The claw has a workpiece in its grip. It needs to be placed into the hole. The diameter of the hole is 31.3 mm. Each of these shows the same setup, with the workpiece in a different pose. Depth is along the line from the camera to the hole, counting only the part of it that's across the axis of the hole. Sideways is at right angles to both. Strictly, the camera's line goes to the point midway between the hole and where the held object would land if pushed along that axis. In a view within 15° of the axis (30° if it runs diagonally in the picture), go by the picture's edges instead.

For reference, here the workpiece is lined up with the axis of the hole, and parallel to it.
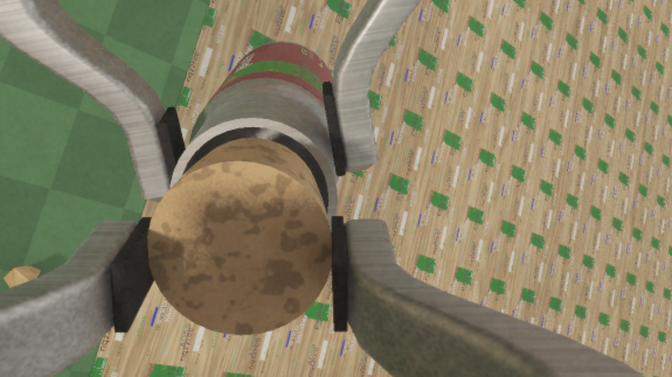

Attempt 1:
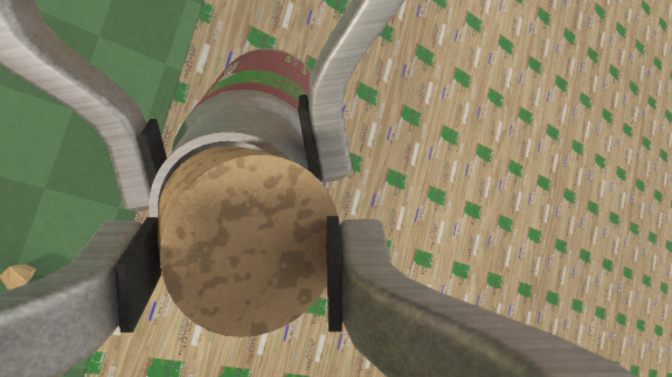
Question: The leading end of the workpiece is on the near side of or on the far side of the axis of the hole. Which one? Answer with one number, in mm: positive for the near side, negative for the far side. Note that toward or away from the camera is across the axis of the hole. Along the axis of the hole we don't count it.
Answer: 2
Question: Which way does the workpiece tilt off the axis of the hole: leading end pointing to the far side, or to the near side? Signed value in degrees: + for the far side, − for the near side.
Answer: 13
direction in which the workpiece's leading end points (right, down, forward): [-0.33, -0.08, 0.94]

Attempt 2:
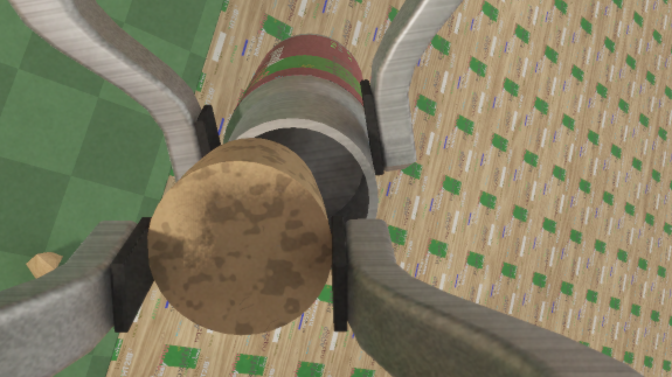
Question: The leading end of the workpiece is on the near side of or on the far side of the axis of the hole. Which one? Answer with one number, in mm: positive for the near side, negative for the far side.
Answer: -2
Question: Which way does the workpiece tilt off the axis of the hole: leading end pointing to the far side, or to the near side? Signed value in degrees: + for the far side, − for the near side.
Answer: 2
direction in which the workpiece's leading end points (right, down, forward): [0.01, -0.19, 0.98]

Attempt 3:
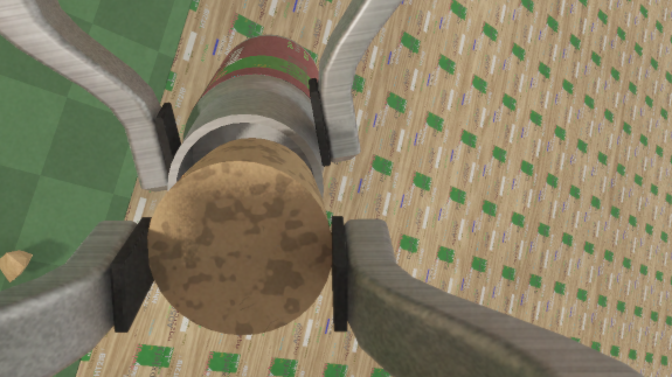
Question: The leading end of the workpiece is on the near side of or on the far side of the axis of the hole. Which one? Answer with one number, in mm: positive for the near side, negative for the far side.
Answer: 3
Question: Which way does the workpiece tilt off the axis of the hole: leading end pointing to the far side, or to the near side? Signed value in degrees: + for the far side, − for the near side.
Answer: 1
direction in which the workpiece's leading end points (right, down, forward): [0.01, -0.19, 0.98]

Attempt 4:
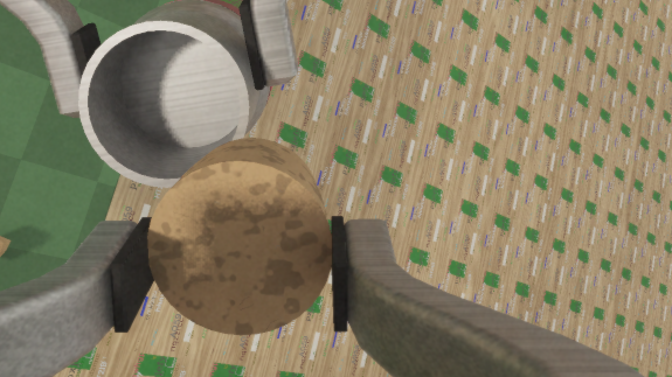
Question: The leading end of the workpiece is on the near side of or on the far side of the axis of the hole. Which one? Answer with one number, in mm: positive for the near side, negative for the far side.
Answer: -8
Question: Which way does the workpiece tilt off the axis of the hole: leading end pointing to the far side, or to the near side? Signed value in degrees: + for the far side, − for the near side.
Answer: 0
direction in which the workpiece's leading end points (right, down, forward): [0.01, -0.19, 0.98]

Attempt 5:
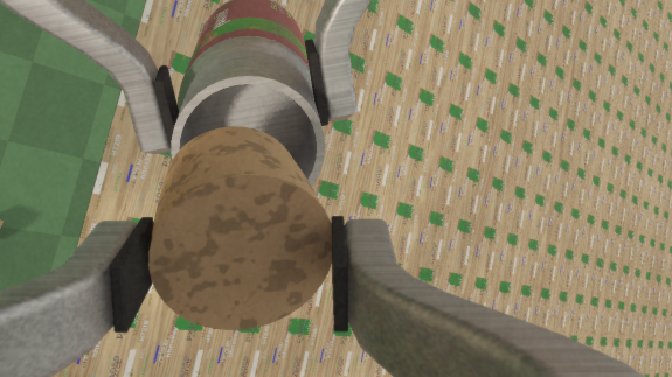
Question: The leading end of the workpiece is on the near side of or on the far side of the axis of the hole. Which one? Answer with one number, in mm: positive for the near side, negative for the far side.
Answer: -1
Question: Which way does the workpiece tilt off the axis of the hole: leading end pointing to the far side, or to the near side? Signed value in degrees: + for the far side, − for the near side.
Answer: -6
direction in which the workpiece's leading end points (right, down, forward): [-0.20, -0.37, 0.91]

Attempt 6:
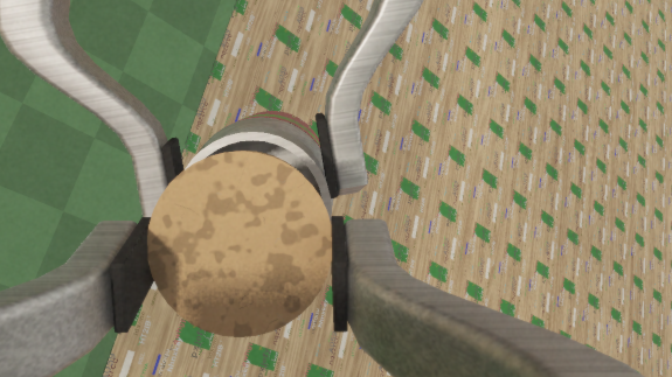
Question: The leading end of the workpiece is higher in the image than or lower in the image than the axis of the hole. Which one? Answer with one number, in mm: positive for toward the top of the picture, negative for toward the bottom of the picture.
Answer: 0
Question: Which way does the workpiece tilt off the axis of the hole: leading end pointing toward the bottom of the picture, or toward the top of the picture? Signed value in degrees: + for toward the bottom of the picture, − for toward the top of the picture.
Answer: 0
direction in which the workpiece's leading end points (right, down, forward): [-0.03, 0.01, 1.00]

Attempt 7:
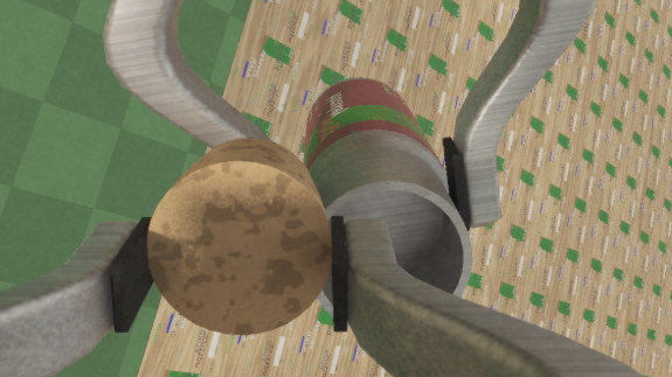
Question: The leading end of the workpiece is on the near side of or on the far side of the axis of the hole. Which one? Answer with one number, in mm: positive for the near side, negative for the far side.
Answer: 13
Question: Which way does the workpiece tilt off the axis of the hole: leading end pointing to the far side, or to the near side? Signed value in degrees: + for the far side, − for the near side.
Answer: 0
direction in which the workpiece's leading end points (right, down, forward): [-0.01, -0.19, 0.98]
